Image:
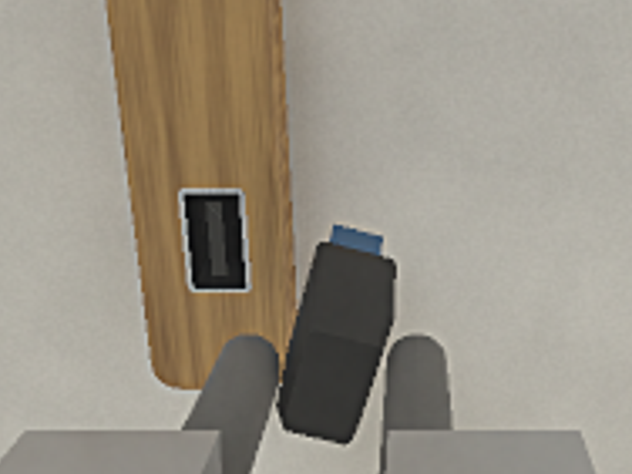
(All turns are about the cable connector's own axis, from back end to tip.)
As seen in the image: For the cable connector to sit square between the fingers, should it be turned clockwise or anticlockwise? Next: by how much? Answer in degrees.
anticlockwise, 16°
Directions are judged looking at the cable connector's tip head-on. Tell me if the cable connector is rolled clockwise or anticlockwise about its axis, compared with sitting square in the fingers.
anticlockwise
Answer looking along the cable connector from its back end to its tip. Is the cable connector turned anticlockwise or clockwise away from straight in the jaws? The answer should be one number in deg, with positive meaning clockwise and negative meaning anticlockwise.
16
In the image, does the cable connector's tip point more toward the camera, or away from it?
away
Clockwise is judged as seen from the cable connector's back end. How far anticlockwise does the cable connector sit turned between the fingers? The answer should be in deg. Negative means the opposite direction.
-16
